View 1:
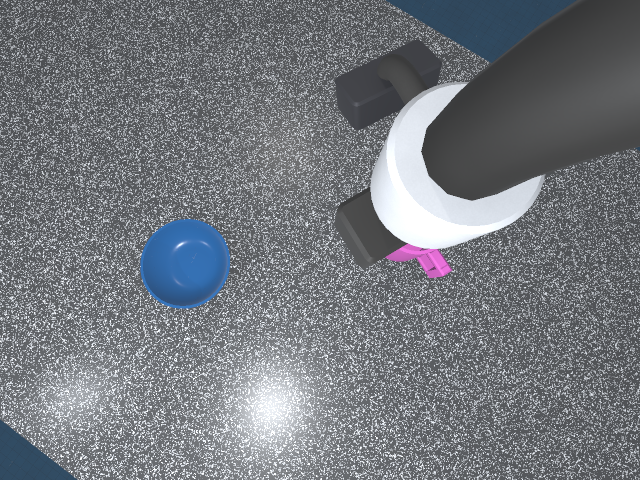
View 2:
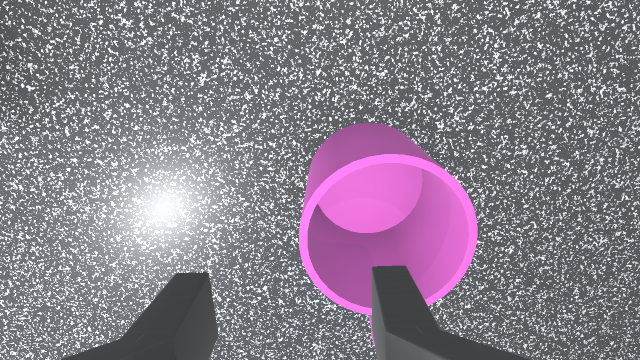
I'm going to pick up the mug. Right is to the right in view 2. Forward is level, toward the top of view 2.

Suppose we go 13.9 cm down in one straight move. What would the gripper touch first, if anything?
The mug
